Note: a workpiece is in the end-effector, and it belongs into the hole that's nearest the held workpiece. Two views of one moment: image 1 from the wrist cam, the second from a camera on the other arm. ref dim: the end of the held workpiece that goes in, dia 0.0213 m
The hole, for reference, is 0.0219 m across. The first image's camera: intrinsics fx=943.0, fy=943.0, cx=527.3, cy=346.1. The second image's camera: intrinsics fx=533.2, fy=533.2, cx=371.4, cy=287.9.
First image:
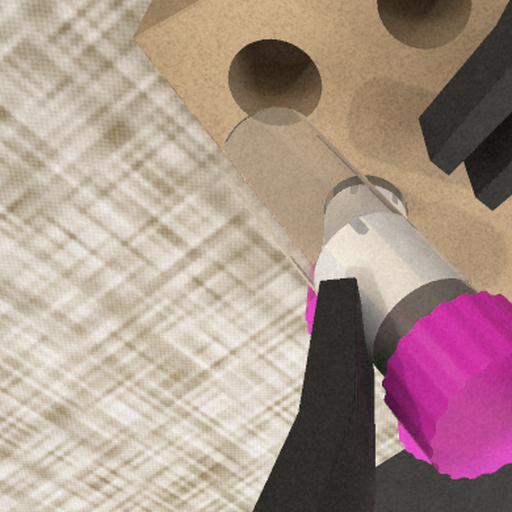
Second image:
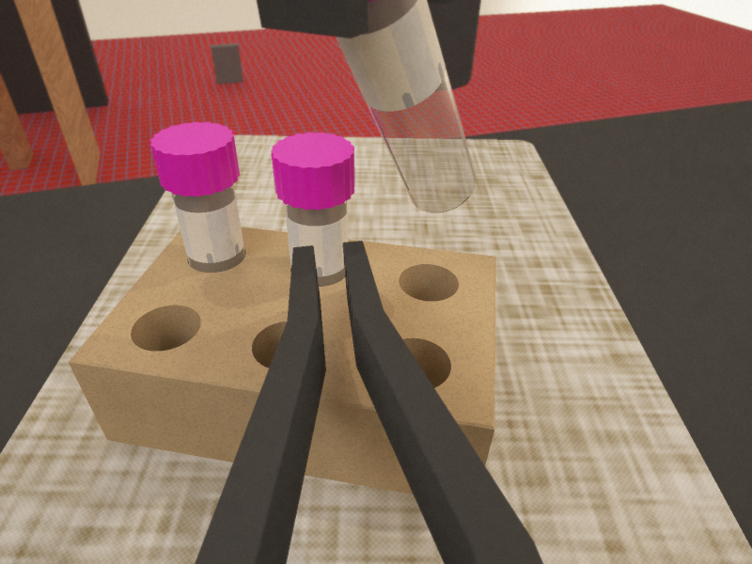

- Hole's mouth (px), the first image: (275, 83)
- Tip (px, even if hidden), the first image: (269, 152)
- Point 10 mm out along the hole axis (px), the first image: (272, 101)
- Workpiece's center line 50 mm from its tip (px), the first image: (389, 287)
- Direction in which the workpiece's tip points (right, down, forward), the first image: [-0.58, -0.59, 0.56]
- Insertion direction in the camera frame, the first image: [-0.13, -0.63, 0.77]
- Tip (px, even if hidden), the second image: (442, 187)
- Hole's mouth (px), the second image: (428, 281)
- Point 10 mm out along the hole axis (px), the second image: (431, 259)
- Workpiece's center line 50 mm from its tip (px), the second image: (393, 53)
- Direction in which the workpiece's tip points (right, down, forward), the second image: [0.34, 0.48, 0.81]
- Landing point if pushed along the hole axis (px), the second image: (431, 287)
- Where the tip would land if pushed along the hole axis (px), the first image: (283, 72)
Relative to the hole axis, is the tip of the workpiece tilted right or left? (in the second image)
Right
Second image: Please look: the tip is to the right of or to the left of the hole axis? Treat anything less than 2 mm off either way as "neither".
neither
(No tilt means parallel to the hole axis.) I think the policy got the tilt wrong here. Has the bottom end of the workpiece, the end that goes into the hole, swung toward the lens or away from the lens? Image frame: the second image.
away
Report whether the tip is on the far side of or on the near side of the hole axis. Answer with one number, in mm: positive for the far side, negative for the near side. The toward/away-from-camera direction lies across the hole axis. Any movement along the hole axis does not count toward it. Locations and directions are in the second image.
-3.3
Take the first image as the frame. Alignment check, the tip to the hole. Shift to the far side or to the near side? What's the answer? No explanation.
Far side
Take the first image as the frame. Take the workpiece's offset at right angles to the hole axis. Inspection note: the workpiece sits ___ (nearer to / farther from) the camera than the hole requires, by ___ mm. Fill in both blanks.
Nearer to, 3.3 mm
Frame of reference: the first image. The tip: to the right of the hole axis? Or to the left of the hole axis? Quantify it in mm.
Right, 1.3 mm
